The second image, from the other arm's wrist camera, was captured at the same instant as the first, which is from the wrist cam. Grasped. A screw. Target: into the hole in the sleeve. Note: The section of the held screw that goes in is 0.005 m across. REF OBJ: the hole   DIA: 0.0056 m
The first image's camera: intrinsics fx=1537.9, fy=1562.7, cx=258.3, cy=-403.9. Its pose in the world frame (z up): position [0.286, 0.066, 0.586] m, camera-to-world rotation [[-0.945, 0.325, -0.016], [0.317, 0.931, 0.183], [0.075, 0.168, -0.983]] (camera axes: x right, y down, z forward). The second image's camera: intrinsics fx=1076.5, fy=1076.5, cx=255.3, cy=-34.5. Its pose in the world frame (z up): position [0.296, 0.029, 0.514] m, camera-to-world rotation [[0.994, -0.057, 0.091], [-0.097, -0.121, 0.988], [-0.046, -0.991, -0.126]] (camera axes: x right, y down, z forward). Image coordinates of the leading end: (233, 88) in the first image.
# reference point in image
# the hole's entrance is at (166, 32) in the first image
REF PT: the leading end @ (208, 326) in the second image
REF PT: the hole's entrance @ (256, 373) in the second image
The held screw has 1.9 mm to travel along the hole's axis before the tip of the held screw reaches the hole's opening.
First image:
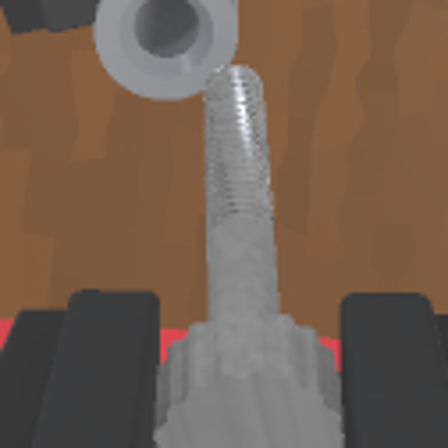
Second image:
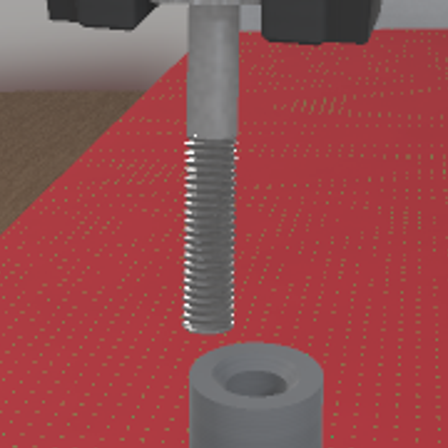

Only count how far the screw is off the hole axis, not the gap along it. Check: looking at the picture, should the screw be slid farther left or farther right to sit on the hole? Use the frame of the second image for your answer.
Farther right
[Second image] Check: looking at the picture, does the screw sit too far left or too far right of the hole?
Too far left
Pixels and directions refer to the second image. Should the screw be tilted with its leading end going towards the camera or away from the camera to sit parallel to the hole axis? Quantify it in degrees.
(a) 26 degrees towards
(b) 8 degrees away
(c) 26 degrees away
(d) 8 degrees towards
b
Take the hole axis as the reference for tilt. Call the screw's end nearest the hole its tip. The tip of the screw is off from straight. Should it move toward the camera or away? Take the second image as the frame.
away
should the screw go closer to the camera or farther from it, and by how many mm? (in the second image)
closer to the camera, 5.2 mm
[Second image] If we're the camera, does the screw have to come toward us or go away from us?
toward us
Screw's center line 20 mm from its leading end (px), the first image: (241, 267)
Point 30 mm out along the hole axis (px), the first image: (147, 252)
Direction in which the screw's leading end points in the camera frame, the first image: [-0.04, -0.32, 0.95]
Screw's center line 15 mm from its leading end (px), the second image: (211, 166)
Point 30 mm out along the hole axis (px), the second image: (261, 43)
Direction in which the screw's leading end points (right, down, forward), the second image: [-0.02, 1.00, -0.02]
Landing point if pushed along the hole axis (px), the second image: (207, 346)
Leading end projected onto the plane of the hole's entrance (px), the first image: (233, 77)
